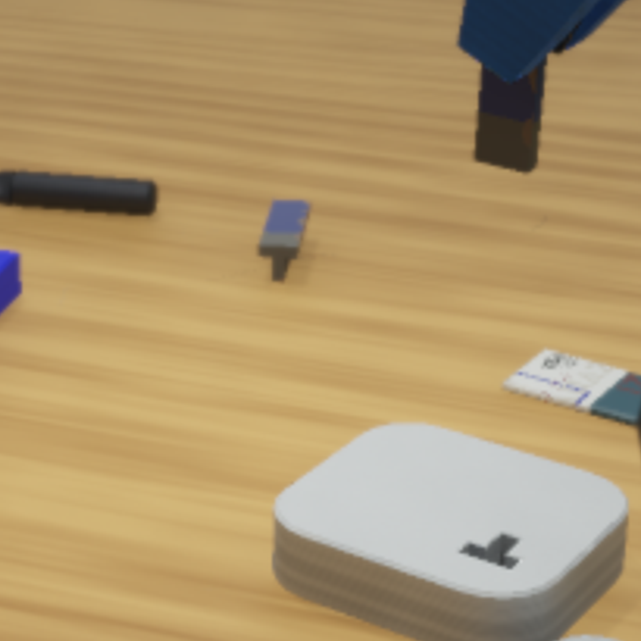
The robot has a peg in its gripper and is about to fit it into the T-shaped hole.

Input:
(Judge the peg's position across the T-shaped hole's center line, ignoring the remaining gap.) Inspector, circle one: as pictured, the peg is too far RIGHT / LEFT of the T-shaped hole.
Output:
Left
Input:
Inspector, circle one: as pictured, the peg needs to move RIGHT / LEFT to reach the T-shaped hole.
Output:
Right
